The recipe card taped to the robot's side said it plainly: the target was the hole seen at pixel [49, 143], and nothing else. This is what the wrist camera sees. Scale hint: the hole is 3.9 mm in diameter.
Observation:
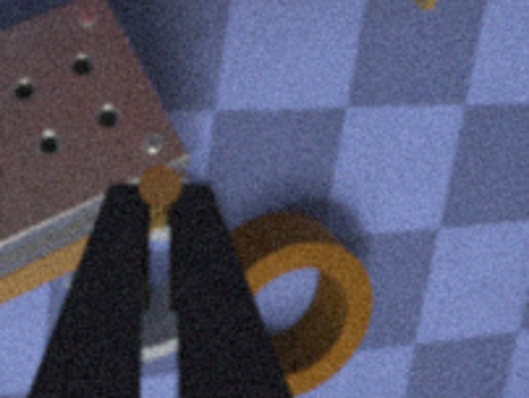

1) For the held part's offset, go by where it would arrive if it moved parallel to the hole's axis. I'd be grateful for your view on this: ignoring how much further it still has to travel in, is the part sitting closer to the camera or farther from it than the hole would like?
closer

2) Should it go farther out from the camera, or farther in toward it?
Farther out from the camera, 21.1 mm.

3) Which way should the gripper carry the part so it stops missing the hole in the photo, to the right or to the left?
It should carry it to the left.

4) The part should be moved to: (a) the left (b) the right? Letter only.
a

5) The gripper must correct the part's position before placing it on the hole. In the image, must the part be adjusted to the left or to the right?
To the left
